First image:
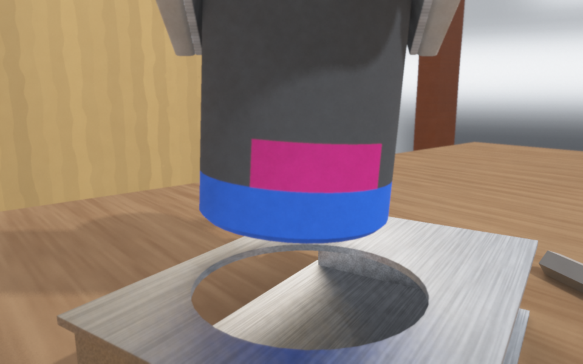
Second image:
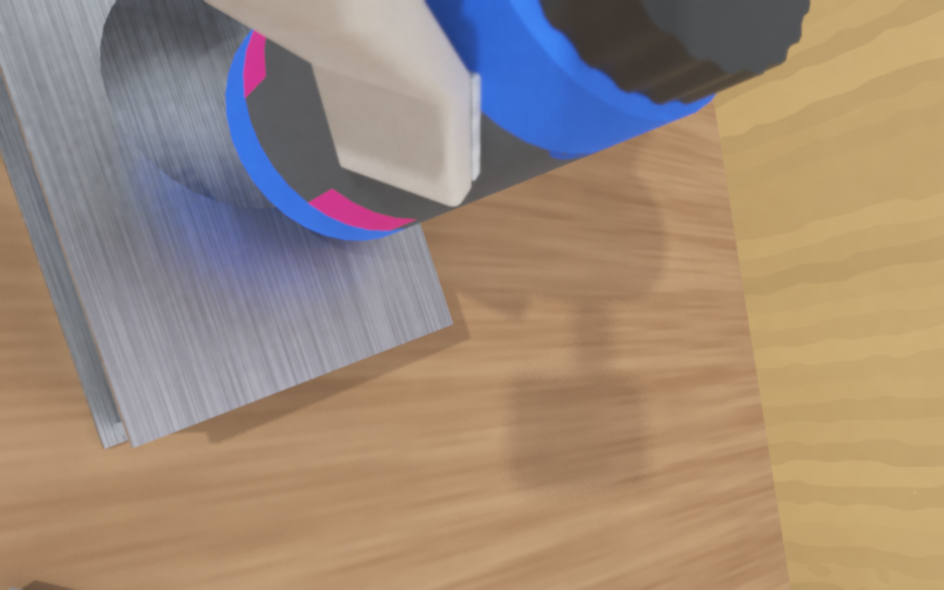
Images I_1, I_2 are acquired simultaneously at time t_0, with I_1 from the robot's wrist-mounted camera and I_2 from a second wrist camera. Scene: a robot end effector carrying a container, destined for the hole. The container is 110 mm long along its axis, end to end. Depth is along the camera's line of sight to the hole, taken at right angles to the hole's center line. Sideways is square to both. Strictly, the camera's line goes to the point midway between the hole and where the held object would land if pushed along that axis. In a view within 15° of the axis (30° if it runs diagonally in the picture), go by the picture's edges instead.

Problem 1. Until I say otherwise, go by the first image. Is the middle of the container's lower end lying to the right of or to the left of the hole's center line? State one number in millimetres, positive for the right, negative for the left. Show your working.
Lower end at (293, 213), hole at (308, 283)
Gap along the axis ≈ 13.7 mm
Pushed straight in, it lands at (293, 252)
Its miss has a component of 15.4 px to the left
Scale that way ≈ 3.19 px/mm
Offset = 15.4 / 3.19 = 4.8 mm
Answer: -4.8

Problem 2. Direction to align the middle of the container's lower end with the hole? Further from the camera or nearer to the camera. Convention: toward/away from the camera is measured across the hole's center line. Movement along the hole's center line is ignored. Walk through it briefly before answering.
The first image: lower end at (293, 213), hole at (308, 283)
The second image: lower end at (342, 125), hole at (240, 85)
Let g be the gap along the axis, d the offset away from the first image's camera, and s the offset to the right in the first image
s ≈ -4.8 mm
In the first image it looks 22.6 mm out along the axis: 0.91 g + 0.42 d + 0.01 s = 22.6
In the second image it looks 24.6 mm across the axis (right is positive): 1.0 d - 0.07 s = 24.6
Solving: g = 13.7 mm, d = 24.3 mm
Answer: Nearer
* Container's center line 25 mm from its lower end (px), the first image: (297, 139)
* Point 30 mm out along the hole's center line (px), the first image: (309, 180)
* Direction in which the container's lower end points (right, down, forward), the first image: [-0.06, 0.98, 0.20]
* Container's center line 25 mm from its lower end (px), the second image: (390, 91)
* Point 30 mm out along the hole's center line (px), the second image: (288, 32)
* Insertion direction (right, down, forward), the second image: [-0.62, 0.17, 0.77]
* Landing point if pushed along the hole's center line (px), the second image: (318, 143)

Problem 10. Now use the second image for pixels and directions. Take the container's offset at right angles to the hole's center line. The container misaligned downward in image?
Yes

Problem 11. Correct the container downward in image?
No
